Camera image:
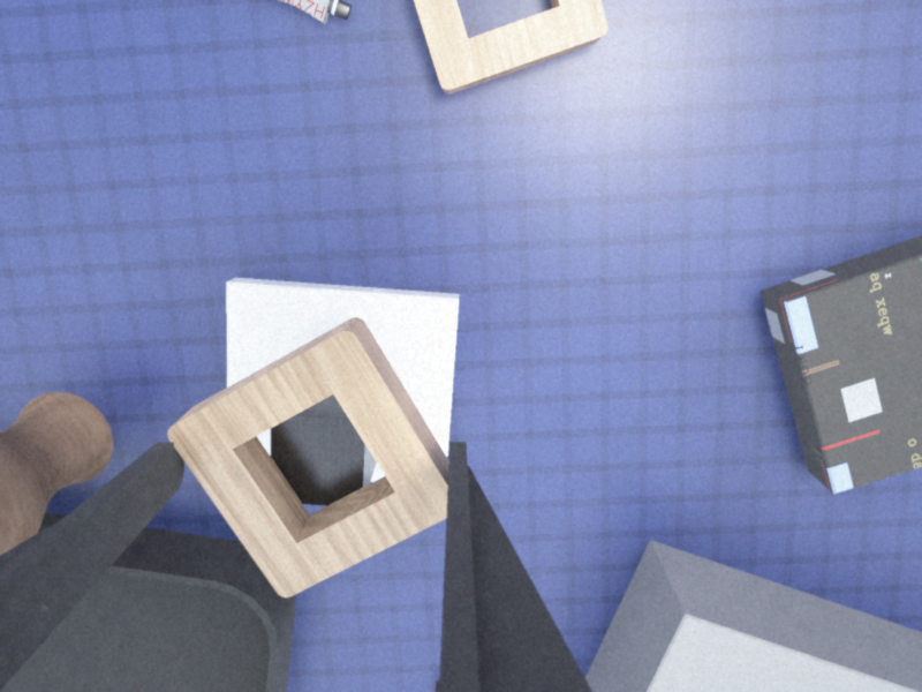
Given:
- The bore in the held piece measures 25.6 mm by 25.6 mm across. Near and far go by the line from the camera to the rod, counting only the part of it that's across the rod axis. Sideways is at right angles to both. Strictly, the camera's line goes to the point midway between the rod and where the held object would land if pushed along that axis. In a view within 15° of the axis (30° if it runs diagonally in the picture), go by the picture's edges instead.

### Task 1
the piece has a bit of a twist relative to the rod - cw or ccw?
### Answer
ccw
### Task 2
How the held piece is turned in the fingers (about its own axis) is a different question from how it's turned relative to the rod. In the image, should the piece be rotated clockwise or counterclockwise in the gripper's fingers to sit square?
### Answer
clockwise
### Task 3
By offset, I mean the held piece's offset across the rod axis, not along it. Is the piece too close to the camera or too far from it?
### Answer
Too close
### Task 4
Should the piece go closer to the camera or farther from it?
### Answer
Farther
